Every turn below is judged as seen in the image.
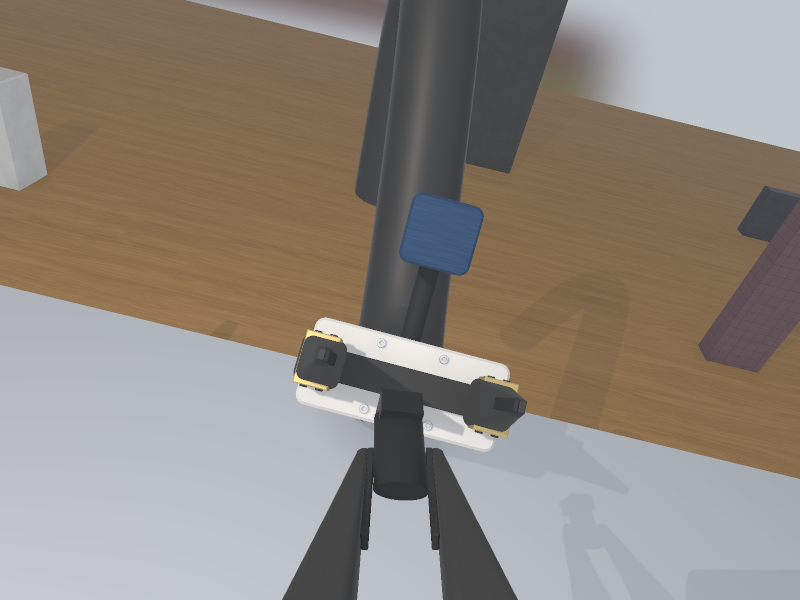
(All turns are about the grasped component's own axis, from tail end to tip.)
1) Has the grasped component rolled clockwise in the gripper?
yes
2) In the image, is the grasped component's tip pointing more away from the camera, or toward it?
away
